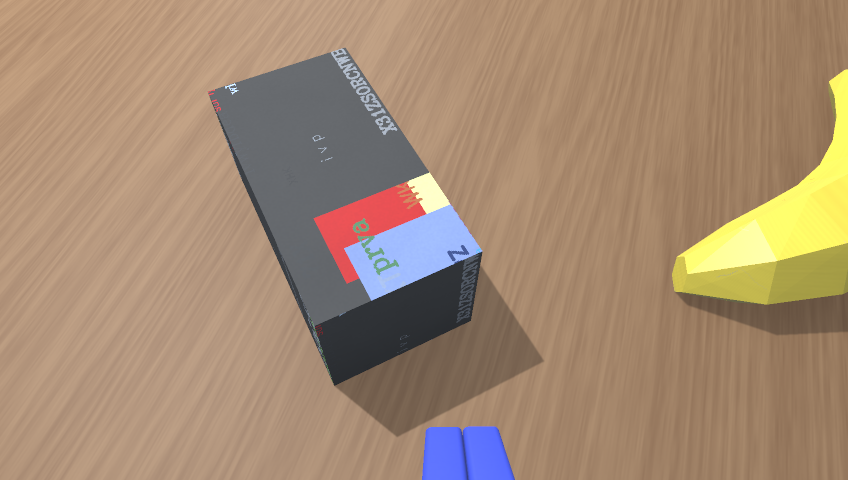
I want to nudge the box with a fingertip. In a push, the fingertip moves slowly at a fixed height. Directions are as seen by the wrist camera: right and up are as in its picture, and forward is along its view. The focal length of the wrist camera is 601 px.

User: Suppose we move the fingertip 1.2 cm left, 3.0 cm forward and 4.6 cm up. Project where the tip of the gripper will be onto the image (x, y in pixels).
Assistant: (410, 252)

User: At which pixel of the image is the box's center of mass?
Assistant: (340, 207)

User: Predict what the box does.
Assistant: It slides, and turns counterclockwise by about 5° (seen from above).
